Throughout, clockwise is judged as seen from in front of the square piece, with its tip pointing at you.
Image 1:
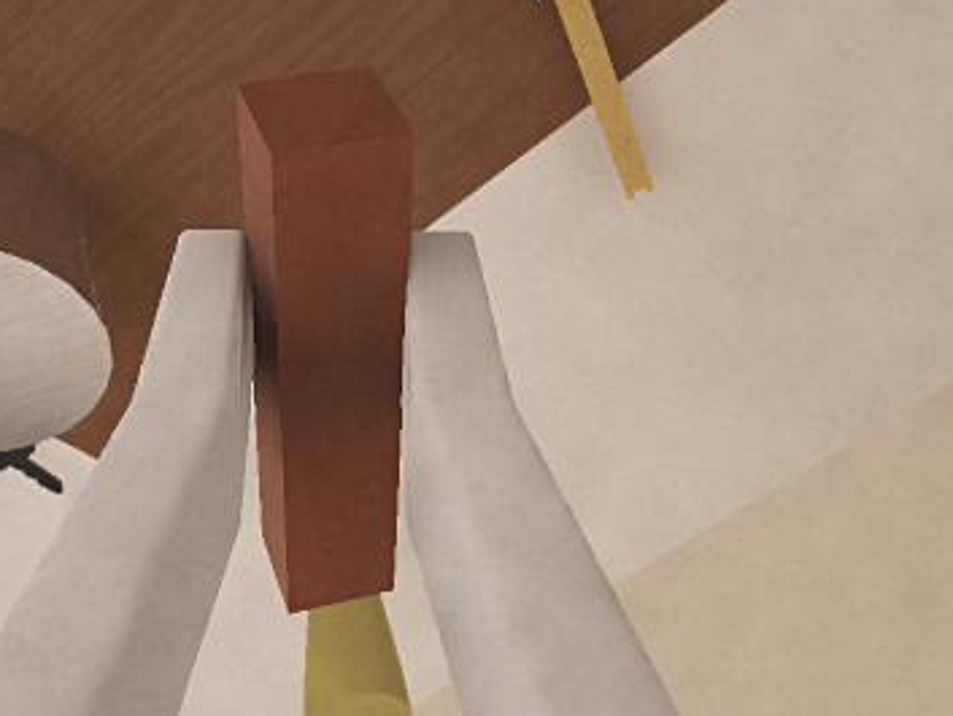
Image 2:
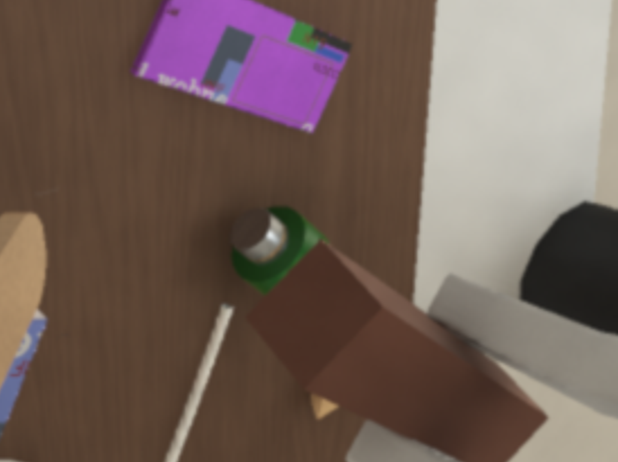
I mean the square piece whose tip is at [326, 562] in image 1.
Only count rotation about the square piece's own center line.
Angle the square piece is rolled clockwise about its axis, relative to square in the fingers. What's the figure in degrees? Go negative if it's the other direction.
17
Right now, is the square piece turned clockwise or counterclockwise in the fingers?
Clockwise
